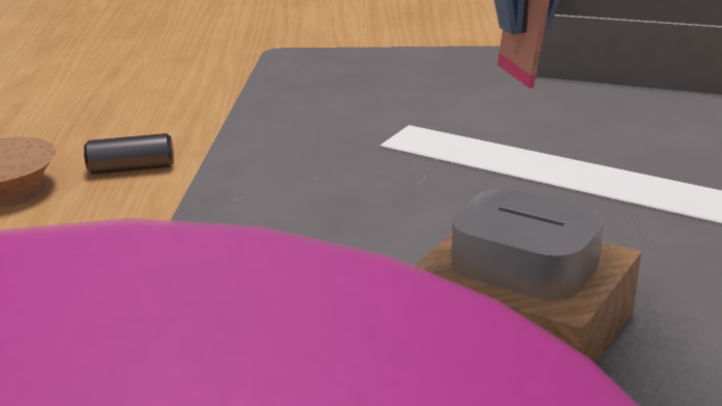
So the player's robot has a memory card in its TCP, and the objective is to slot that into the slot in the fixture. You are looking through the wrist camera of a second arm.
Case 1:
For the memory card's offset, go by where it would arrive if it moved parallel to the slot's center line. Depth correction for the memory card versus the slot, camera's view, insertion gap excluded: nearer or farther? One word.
nearer
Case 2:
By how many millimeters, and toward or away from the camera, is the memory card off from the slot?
32 mm away from the camera.
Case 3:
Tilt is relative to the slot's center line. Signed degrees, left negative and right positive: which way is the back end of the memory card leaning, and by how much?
+6°
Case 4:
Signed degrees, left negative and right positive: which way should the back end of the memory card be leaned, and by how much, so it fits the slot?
-6°
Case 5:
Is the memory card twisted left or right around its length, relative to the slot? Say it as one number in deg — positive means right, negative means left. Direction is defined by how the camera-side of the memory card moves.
-37
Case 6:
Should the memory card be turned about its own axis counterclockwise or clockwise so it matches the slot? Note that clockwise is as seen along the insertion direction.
counterclockwise
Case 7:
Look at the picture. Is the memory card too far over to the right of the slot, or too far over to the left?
left
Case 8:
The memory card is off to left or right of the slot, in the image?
Left
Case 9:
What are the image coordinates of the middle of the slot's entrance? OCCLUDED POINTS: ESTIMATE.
[530, 215]
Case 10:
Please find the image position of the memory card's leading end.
[514, 76]
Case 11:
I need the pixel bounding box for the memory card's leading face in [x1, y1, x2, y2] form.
[497, 65, 533, 88]
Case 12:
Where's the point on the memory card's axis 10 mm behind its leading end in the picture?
[519, 49]
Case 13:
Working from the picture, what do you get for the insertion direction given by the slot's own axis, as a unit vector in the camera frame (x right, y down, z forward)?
[0.06, 0.86, 0.51]
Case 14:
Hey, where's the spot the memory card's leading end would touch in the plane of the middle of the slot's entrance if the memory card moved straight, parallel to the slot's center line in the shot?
[509, 175]
